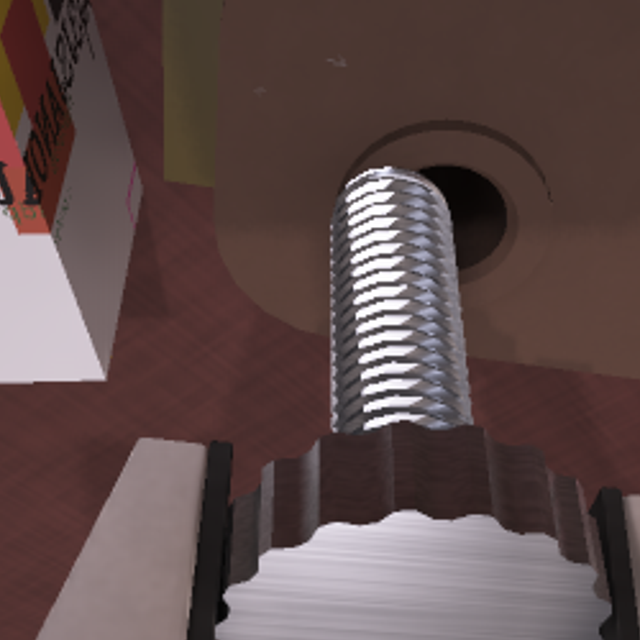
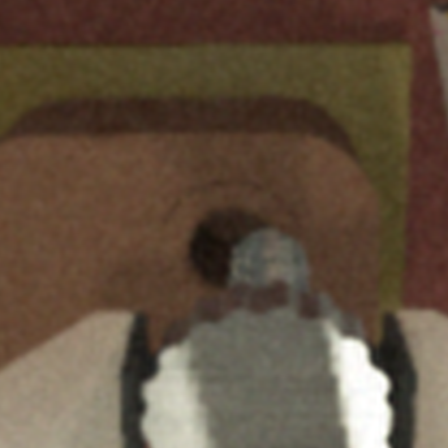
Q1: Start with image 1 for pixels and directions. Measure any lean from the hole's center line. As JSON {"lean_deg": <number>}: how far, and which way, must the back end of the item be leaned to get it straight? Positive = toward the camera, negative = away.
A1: {"lean_deg": -3}

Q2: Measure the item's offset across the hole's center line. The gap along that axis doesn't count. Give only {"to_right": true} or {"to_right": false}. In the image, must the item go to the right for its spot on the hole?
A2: {"to_right": true}

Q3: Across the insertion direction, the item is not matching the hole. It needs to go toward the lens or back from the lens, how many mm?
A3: Back from the lens, 2.2 mm.

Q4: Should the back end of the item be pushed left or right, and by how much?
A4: Left, 2°

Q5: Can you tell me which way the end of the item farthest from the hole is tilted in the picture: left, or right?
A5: Right
